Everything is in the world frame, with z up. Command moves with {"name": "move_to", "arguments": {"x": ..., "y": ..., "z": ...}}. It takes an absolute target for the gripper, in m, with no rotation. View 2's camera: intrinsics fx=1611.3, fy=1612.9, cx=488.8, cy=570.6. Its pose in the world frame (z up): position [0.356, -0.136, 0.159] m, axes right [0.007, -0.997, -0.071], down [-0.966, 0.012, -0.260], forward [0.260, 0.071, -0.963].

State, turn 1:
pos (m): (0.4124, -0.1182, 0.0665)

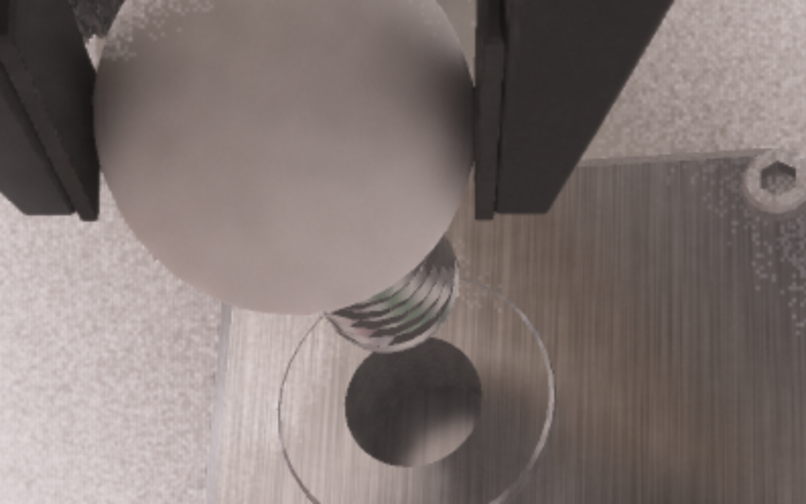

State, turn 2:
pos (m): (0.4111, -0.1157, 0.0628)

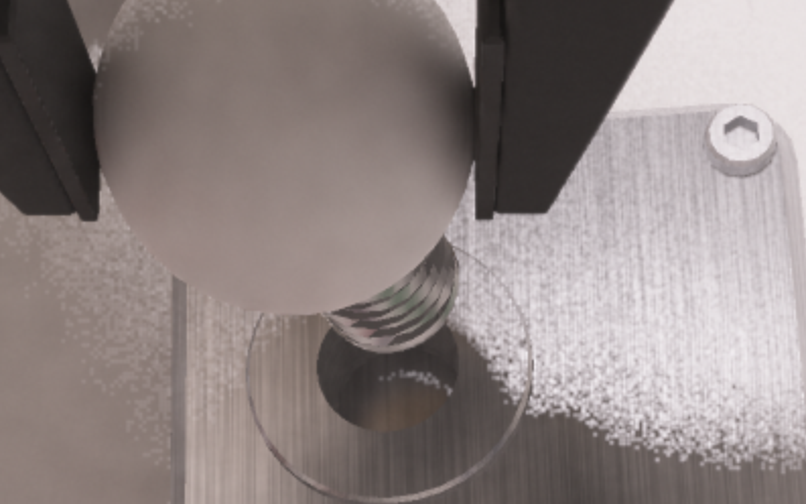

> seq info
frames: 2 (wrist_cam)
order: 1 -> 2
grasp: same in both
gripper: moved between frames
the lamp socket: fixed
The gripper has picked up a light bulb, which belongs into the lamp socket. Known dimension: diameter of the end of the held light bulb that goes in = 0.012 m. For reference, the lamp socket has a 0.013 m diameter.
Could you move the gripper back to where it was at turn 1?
{"name": "move_to", "arguments": {"x": 0.4124, "y": -0.1182, "z": 0.0665}}

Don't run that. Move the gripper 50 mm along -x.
{"name": "move_to", "arguments": {"x": 0.3611, "y": -0.1157, "z": 0.0628}}

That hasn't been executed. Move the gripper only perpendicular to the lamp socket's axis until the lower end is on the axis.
{"name": "move_to", "arguments": {"x": 0.4098, "y": -0.1136, "z": 0.0628}}
